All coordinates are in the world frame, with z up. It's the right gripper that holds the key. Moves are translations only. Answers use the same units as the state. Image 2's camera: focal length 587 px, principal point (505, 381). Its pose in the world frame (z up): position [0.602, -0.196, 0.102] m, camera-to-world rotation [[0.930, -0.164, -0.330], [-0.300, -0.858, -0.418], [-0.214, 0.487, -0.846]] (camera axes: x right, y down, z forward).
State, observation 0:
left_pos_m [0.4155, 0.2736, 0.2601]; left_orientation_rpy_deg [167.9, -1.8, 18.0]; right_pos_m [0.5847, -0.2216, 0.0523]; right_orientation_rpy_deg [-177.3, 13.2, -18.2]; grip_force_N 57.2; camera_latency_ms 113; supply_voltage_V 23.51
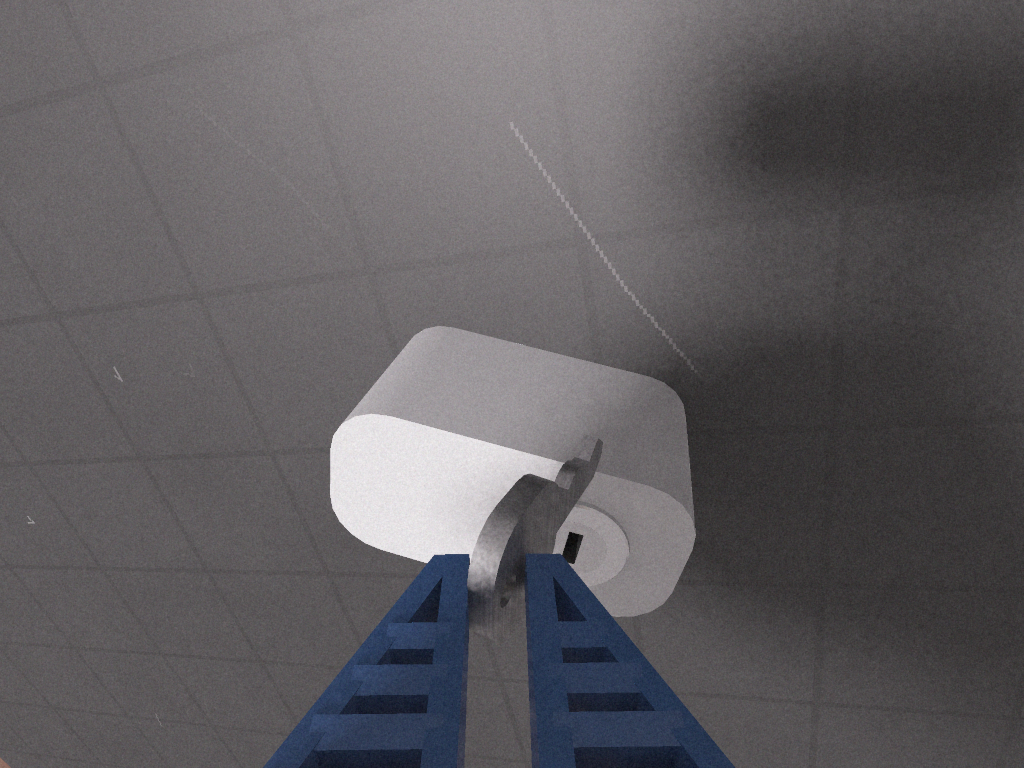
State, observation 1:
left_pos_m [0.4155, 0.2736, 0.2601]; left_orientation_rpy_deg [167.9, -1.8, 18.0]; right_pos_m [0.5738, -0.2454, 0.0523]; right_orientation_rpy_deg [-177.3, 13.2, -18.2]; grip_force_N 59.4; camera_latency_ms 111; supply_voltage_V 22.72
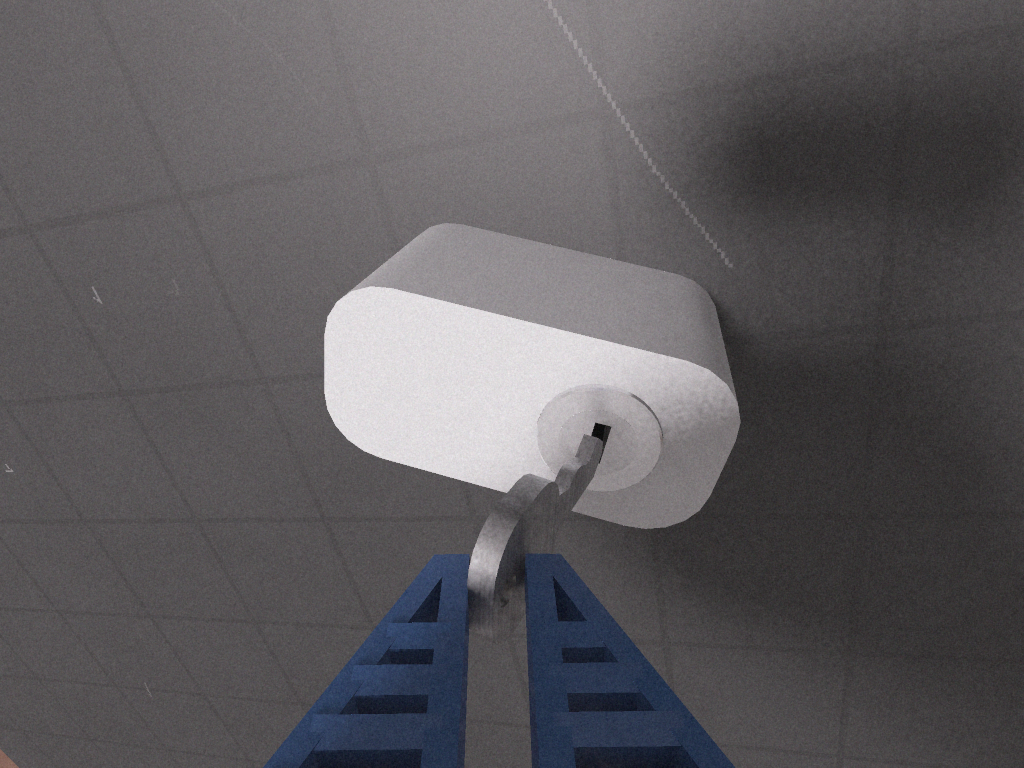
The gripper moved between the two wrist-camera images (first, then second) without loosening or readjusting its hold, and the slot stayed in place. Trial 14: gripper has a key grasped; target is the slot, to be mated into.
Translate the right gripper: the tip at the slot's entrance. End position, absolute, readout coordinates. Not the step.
[0.5729, -0.2487, 0.0467]
